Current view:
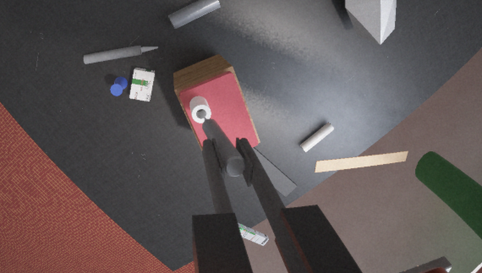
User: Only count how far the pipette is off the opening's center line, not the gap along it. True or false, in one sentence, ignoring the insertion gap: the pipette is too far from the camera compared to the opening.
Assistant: False, it is not too far from the camera.
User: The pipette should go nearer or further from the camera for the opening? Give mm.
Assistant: Further, 5.3 mm.
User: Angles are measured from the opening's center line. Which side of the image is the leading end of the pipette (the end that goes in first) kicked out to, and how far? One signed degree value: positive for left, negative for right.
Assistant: 5°
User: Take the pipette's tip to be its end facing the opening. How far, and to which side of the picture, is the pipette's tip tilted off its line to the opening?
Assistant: 5° to the left
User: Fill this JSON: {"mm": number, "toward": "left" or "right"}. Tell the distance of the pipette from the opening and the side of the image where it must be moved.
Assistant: {"mm": 1.8, "toward": "left"}
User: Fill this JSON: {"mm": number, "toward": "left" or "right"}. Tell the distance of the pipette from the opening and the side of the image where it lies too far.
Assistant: {"mm": 1.8, "toward": "right"}
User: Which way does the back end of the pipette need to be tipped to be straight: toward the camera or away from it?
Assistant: The back end needs to be tipped away from the camera.
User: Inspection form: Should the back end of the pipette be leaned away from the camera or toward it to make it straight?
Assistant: The back end should be leaned 3° away from the camera.
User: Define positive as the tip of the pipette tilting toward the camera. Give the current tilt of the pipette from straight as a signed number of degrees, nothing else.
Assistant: -3
